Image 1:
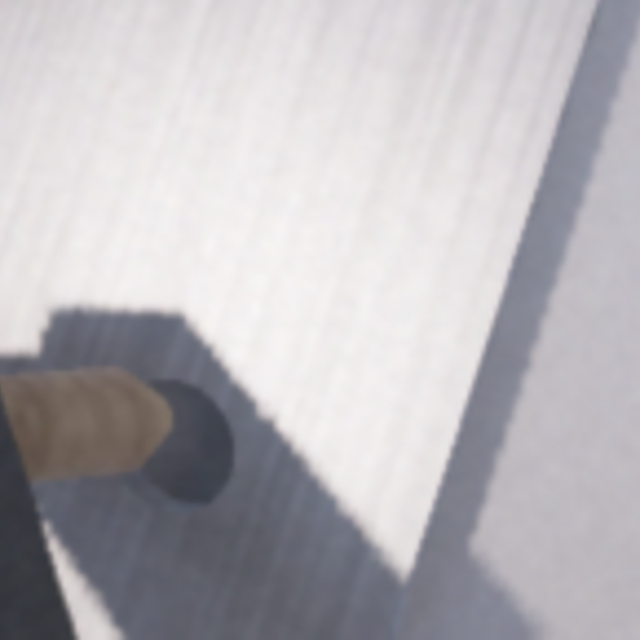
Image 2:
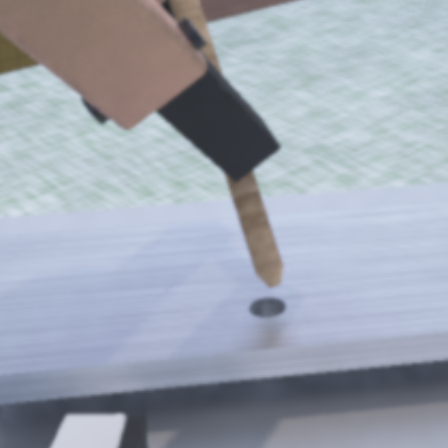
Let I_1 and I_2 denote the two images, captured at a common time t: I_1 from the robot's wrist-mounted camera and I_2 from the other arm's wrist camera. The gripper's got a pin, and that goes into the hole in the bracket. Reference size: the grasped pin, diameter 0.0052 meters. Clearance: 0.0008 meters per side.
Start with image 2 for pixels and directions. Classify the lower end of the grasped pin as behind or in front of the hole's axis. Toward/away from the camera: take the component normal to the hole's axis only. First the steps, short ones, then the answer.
Tip at (275, 286), hole at (267, 307)
Gap along the axis ≈ 3.8 mm
Pushed straight in, it lands at (276, 304)
Its miss has a component of 2.2 px away from the viewer
Scale that way ≈ 2.92 px/mm
Offset = 2.2 / 2.92 = 0.8 mm
Answer: behind

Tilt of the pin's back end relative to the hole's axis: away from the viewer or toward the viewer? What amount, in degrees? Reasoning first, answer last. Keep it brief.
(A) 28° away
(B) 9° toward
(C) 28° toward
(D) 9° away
If it were straight, the pin would be seen about 59° from end-on
It's seen about 87° from end-on
Its back end leans 87 - 59 = 28° away from the viewer, so its tip points toward the viewer
Answer: A

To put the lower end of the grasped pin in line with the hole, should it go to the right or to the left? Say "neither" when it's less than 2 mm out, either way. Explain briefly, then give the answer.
Tip at (275, 286), hole at (267, 307)
Gap along the axis ≈ 3.8 mm
Pushed straight in, it lands at (276, 304)
Its miss has a component of 8.6 px to the right
Scale that way ≈ 5.55 px/mm
Offset = 8.6 / 5.55 = 1.5 mm
Answer: neither

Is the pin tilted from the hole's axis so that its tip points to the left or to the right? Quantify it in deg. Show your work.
Tip at (275, 286)
50 mm back along its center line: (190, 22)
If it were straight, that would be at (261, 16)
The difference has a component of 74.1 px to the left
At about 5.92 px/mm, that's 74.1 / 5.92 = 12.5 mm
Its back end leans asin(12.5 / 50) = 14° that way, so its tip points to the right
Answer: 14° right

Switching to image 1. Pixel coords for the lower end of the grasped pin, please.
(157, 416)

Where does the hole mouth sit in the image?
(171, 445)

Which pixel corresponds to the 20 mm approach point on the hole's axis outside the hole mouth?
(98, 476)

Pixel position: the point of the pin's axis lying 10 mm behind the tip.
(27, 427)

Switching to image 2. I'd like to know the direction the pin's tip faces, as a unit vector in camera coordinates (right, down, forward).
[0.30, 0.95, -0.01]

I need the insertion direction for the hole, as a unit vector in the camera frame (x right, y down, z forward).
[0.01, 0.90, 0.43]

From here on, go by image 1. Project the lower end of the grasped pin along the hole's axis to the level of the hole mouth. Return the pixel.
(169, 411)
